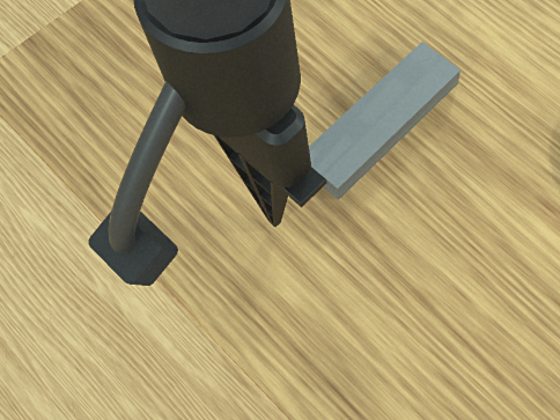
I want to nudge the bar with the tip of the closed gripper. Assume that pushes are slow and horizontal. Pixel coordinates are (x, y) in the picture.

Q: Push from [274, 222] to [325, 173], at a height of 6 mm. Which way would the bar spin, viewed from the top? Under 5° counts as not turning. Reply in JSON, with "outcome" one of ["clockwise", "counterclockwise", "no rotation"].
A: {"outcome": "no rotation"}
